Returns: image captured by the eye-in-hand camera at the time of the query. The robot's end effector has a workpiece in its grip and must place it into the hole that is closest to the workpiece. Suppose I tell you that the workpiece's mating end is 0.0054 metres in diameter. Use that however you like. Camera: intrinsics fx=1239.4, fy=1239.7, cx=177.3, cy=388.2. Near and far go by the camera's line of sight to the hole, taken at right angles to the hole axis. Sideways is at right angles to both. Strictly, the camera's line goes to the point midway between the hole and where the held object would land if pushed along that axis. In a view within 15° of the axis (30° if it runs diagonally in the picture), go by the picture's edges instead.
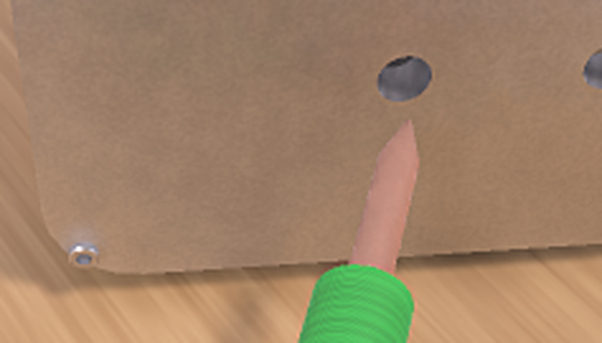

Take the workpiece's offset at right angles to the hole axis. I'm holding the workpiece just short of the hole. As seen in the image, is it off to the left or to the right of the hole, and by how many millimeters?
To the left, 1.0 mm

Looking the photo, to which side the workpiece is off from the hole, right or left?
Left

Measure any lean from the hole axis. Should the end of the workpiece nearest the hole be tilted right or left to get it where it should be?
left
